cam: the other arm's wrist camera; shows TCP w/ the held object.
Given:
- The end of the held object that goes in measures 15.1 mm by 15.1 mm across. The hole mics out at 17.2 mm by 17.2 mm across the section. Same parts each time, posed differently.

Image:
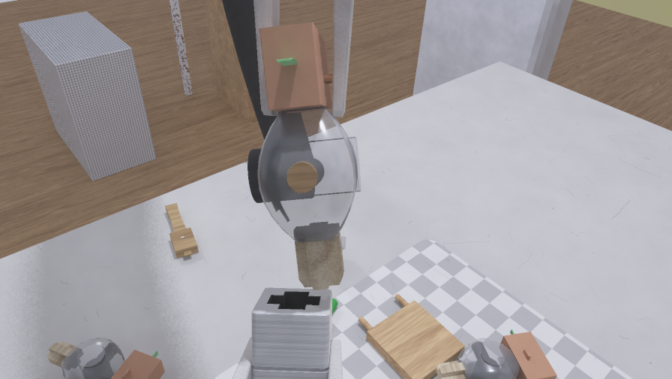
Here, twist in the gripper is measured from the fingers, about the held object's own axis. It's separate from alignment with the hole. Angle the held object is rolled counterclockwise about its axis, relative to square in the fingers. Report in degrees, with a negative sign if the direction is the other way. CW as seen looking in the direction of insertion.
0
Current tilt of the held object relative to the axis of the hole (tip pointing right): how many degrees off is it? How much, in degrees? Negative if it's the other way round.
7
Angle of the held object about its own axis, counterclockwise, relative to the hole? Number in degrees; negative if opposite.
-3
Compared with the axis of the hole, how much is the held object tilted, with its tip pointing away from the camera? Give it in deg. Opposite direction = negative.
-1
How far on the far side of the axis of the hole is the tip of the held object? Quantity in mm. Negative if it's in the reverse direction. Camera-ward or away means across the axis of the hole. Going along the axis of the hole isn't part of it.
0.2

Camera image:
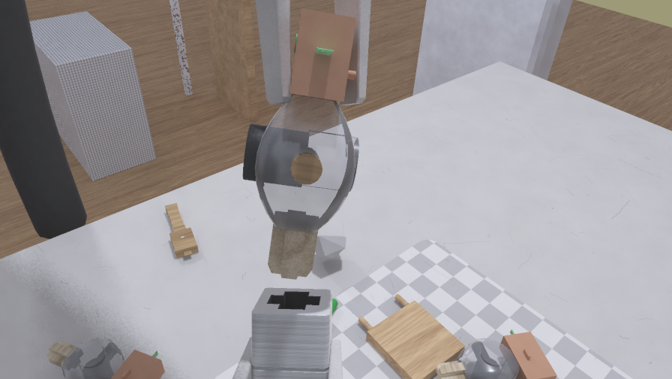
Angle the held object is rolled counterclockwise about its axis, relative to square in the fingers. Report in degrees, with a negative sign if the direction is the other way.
-26
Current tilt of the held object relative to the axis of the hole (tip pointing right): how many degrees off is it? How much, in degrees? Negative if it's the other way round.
-7
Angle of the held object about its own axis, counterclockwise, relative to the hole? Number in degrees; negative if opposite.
7
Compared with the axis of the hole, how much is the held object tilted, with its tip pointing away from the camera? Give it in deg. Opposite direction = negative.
3
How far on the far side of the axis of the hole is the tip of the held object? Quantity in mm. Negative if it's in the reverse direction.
0.7

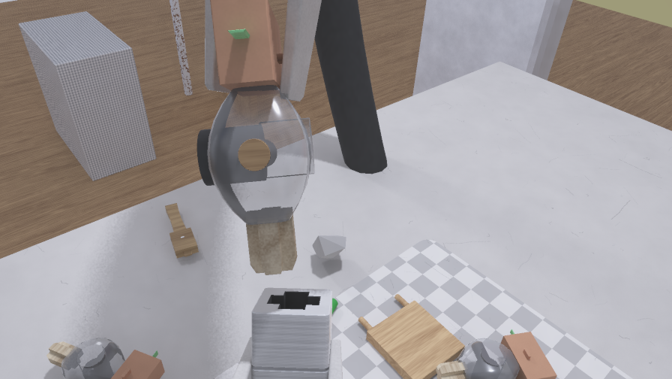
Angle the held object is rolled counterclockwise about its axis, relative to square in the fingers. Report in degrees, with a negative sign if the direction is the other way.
19
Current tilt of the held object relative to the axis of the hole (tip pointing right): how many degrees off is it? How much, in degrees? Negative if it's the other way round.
6
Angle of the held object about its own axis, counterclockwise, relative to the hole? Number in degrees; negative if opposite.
3
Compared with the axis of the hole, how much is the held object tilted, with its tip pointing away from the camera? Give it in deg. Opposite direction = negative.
-2
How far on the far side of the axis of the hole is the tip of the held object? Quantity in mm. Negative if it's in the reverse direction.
-2.9

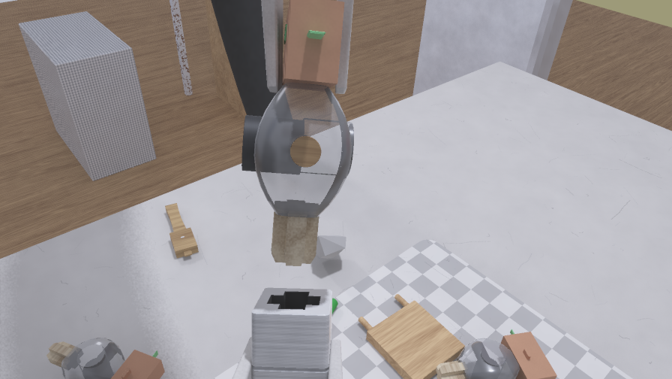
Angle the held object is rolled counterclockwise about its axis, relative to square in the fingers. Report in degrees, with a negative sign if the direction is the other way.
9
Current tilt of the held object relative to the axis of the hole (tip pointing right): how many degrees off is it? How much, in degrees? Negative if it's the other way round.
-4
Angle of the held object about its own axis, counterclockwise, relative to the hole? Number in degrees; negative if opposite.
9
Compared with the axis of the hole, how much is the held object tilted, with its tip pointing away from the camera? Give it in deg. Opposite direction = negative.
0
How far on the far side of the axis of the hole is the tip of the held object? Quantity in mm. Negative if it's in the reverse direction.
2.3

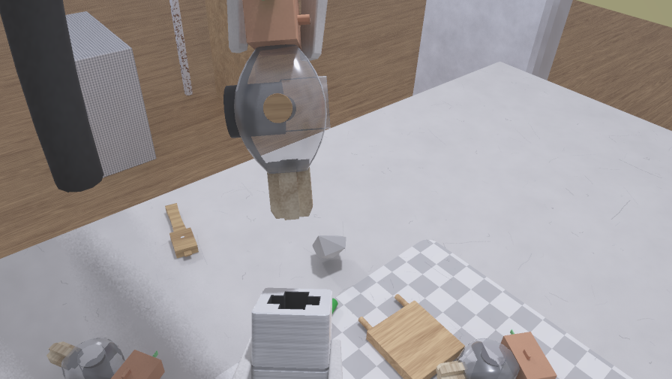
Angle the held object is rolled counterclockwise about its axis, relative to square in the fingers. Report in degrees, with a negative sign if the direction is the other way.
-26
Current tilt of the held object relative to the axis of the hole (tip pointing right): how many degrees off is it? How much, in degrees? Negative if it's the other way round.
6
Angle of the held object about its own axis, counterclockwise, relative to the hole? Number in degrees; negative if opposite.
3
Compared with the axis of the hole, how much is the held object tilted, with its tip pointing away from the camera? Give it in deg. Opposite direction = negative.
2
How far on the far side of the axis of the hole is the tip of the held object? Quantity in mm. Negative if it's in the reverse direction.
14.6

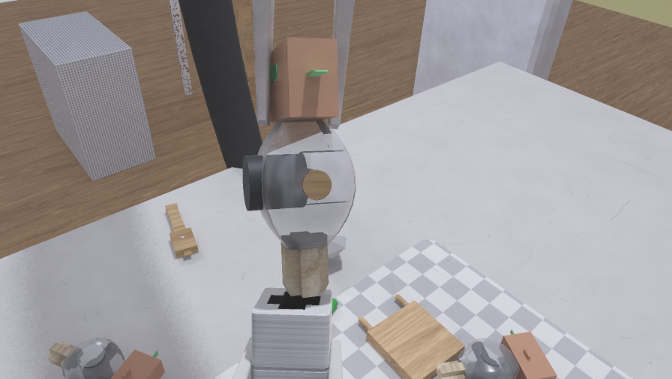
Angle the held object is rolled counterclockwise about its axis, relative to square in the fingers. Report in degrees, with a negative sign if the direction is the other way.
14
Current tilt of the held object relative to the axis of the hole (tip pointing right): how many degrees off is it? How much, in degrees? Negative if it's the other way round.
3
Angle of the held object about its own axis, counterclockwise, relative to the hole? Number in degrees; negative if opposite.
19
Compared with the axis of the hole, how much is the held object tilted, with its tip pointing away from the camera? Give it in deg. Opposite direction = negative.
-2
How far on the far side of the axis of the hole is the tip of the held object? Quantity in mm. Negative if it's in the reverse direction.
2.9

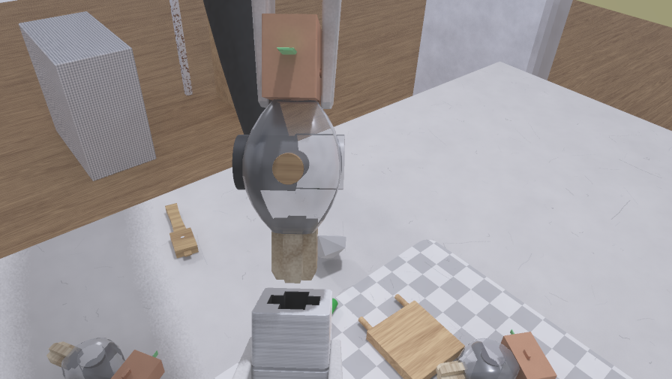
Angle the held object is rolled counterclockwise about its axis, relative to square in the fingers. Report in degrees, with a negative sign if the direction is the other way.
0
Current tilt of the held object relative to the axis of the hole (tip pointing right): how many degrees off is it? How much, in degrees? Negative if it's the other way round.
0
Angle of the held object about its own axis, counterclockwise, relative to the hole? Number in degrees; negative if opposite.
0
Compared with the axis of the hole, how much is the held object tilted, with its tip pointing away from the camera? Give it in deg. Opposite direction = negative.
0
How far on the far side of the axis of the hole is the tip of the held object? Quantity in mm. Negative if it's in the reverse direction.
0.0

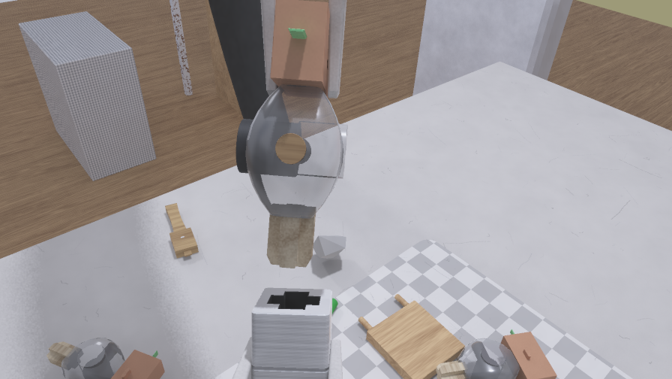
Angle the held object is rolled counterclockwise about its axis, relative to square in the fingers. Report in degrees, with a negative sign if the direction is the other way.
0
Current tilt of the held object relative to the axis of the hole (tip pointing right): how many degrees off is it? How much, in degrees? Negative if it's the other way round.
-4
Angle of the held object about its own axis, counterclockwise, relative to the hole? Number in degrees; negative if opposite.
0
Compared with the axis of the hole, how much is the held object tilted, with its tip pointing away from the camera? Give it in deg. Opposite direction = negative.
-4
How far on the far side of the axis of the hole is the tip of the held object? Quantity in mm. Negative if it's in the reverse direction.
1.2
